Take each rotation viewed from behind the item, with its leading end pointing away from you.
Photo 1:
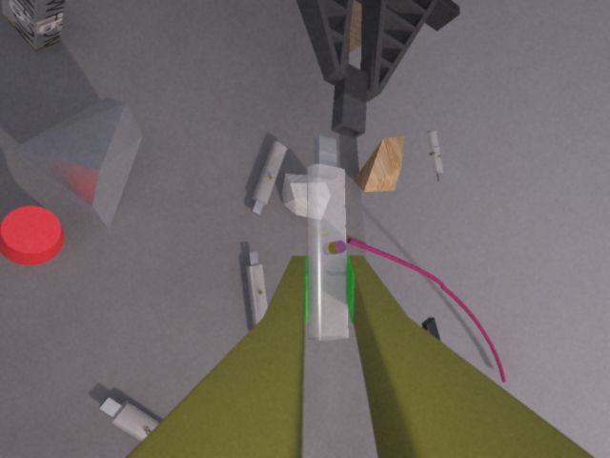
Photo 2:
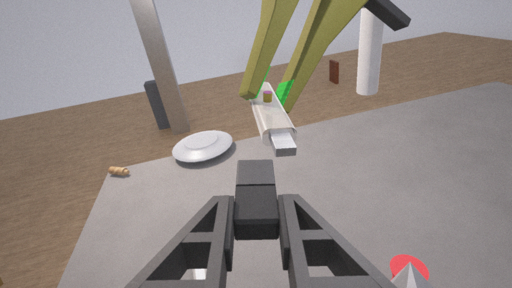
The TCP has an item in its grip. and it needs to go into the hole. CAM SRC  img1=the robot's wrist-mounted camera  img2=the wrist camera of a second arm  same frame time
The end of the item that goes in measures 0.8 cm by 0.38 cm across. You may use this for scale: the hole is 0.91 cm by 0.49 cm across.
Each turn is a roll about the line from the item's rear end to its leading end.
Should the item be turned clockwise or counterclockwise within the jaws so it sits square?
counterclockwise

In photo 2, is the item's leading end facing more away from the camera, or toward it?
toward

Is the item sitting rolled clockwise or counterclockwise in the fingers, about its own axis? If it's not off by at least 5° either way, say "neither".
clockwise
